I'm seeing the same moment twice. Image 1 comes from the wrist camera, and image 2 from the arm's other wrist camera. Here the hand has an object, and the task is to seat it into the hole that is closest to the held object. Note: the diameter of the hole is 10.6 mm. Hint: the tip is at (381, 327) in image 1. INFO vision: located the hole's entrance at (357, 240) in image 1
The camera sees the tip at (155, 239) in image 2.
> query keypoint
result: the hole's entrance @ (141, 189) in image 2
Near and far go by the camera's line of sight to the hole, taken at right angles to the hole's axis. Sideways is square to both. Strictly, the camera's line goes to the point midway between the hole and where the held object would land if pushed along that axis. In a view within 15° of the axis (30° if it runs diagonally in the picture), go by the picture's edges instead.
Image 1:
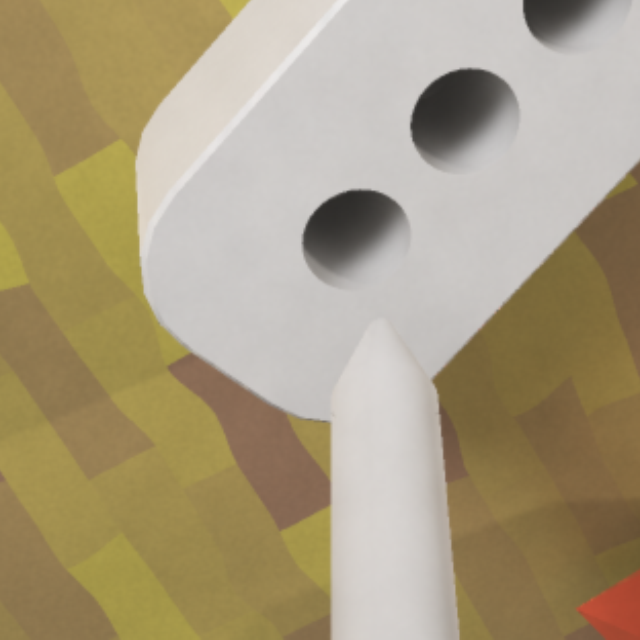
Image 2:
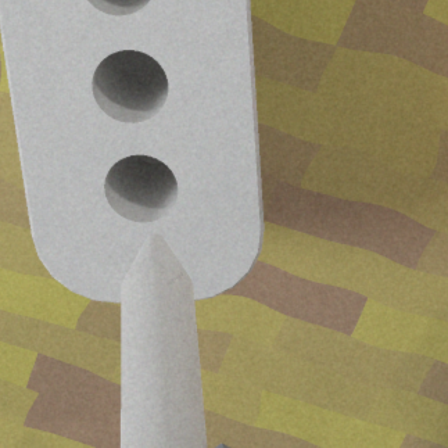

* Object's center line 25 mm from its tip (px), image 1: (393, 587)
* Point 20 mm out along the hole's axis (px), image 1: (403, 348)
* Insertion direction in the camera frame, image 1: [-0.17, -0.31, 0.93]
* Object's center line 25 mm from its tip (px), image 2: (162, 415)
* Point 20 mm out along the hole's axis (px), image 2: (123, 261)
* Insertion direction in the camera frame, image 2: [0.12, -0.30, 0.95]
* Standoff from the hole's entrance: 10 mm
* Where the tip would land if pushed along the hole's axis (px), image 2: (161, 204)
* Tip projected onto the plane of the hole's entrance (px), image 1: (359, 274)
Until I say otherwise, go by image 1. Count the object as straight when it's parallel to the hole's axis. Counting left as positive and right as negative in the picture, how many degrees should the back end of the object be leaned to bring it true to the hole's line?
-15°
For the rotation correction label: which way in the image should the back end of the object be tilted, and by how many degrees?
Right, 15°
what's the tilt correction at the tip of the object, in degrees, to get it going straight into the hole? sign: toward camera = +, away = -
-13°
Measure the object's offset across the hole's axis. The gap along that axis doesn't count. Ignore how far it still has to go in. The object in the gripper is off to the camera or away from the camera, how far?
Away from the camera, 4 mm.
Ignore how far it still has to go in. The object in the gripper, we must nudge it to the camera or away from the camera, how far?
To the camera, 4 mm.
